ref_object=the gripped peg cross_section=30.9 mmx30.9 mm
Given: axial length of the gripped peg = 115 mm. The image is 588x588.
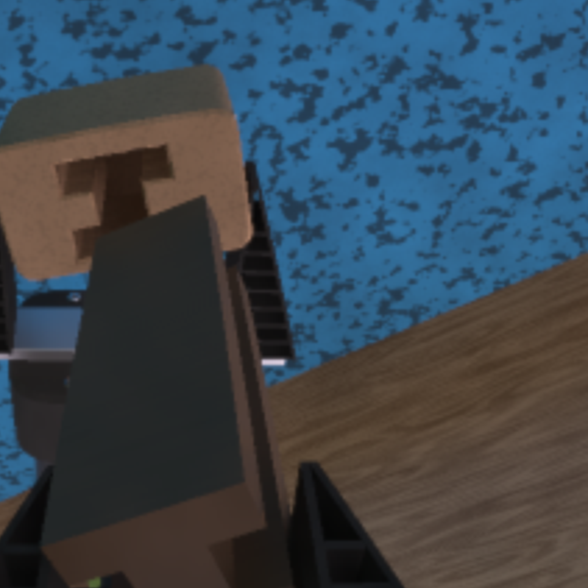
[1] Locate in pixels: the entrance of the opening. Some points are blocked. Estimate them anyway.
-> (120, 205)
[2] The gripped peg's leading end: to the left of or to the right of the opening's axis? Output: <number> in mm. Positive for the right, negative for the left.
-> 15.1
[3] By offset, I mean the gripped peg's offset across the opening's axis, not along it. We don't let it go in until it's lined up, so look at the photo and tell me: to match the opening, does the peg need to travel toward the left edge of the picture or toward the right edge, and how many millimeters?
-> Toward the left edge, 15.1 mm
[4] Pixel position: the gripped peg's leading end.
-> (173, 265)
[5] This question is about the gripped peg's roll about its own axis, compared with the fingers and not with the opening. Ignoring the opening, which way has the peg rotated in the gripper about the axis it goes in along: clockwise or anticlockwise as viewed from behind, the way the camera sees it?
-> anticlockwise
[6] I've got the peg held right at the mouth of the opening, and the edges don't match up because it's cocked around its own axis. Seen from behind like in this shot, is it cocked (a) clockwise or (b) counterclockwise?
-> b
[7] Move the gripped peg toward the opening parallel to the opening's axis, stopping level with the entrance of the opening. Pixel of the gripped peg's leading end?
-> (171, 222)
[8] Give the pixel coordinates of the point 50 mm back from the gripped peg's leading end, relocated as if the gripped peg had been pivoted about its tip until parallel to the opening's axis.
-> (177, 378)
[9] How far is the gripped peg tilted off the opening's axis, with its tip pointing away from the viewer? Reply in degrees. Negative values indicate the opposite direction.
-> 5
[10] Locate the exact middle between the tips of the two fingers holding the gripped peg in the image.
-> (182, 493)
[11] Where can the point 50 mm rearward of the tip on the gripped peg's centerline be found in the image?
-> (176, 360)
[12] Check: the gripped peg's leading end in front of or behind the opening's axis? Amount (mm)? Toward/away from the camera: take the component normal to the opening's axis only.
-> Behind, 5.4 mm
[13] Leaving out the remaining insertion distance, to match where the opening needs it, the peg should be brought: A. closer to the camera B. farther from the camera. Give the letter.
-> A
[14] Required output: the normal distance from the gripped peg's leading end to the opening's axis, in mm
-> 16.0 mm
